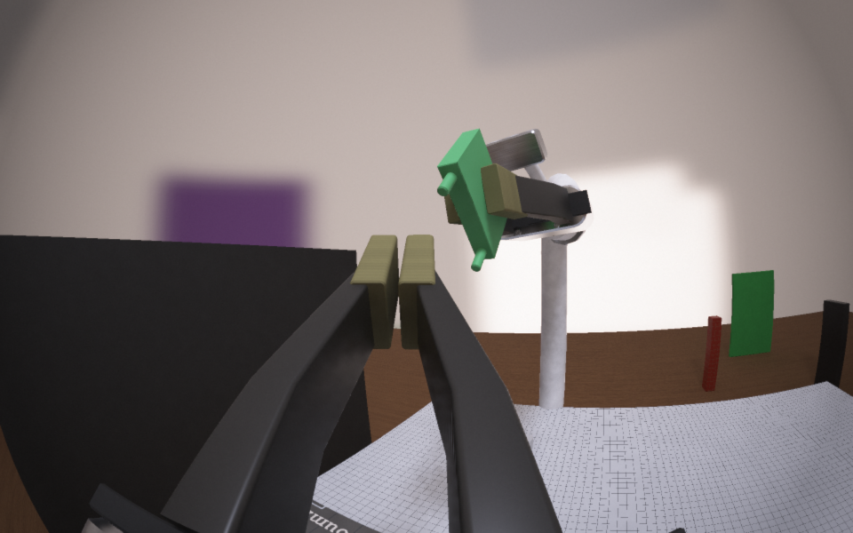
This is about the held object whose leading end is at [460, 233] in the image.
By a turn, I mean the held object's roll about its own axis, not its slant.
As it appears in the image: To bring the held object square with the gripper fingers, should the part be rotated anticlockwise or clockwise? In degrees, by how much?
6 degrees anticlockwise
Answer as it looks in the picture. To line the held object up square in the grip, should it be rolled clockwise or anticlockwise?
anticlockwise
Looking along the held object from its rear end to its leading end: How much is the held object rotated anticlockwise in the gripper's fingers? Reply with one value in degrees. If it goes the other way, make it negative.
6
